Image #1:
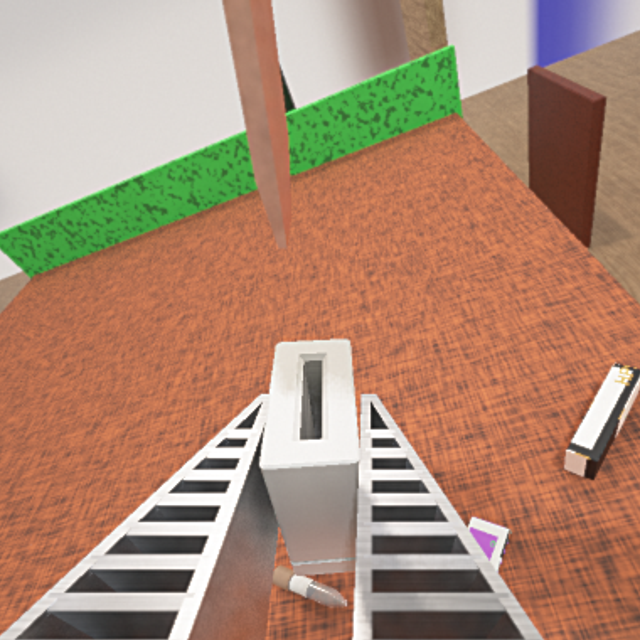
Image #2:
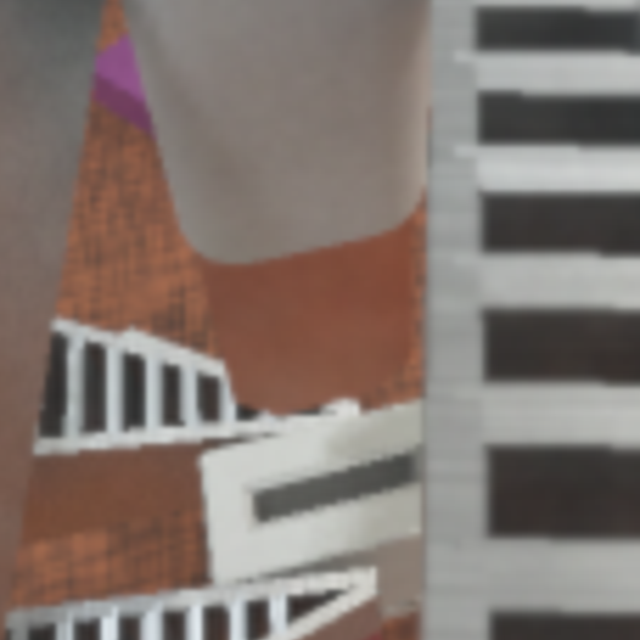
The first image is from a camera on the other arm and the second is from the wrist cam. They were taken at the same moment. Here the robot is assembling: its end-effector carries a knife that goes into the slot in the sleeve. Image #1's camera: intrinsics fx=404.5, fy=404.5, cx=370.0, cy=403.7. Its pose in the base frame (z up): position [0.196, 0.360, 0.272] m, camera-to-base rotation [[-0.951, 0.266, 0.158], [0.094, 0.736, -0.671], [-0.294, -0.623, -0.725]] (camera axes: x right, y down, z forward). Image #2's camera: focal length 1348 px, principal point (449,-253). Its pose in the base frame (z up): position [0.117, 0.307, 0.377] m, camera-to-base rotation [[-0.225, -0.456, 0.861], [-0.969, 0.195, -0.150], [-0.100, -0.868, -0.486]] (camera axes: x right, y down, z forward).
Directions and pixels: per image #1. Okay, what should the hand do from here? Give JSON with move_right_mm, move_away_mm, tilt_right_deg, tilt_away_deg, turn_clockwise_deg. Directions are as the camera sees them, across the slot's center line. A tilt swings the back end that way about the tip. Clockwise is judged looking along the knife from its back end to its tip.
{"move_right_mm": 0.4, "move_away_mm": 0.0, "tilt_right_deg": 0, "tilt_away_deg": 0, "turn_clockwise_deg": 0}
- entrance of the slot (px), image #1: (311,392)
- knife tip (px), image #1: (285,231)
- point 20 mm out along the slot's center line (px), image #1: (296,281)
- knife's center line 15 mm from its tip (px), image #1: (261,70)
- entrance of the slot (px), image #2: (335,484)
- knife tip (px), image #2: (325,400)
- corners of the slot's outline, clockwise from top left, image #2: (250,489), (412,448), (419,480), (254,522)
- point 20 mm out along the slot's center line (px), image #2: (328,425)
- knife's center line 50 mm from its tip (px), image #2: (298,164)
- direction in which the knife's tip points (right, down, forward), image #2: [-0.02, 0.70, 0.71]
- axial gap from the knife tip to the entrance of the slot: 26.5 mm
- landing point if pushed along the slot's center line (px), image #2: (334,481)
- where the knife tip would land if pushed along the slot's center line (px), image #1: (309,392)
